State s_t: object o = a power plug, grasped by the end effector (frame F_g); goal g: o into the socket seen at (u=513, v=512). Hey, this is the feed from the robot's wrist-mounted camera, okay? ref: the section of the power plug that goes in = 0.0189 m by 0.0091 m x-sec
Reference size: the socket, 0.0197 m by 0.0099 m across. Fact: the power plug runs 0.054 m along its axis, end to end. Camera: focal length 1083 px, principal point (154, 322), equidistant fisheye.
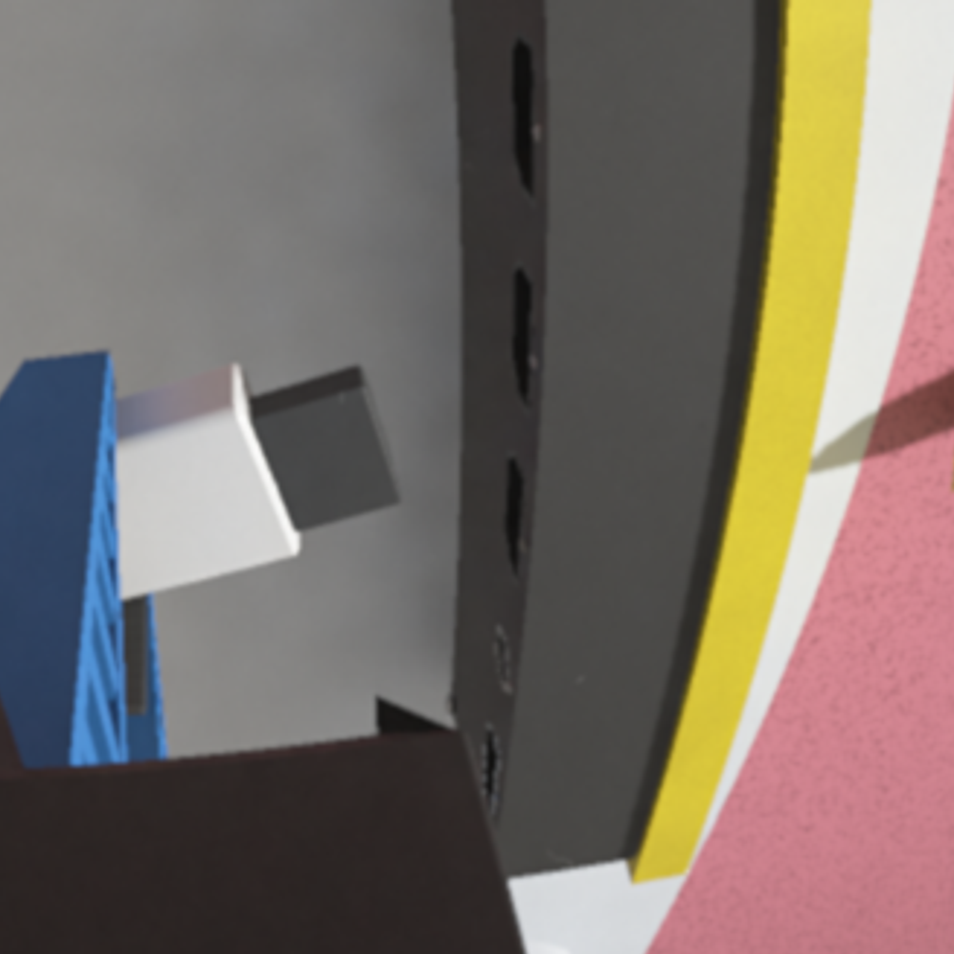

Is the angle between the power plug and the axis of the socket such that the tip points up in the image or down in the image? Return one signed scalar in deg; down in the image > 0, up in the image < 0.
-10
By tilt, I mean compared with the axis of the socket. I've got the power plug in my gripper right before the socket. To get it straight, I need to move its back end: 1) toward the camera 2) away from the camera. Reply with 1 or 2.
1
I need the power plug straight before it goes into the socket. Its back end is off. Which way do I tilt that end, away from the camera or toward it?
Toward the camera.
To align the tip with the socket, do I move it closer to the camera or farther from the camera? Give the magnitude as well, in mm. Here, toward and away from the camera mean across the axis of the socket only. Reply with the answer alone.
26.0 mm farther
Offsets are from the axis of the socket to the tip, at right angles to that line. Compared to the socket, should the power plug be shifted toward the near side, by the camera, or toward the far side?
Toward the far side, 26.0 mm.
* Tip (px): (380, 426)
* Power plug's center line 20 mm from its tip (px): (234, 469)
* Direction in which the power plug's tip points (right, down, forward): [0.93, -0.30, -0.22]
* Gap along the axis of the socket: 21.9 mm
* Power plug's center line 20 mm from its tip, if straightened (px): (227, 441)
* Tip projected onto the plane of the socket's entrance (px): (543, 409)
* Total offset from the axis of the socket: 29.6 mm
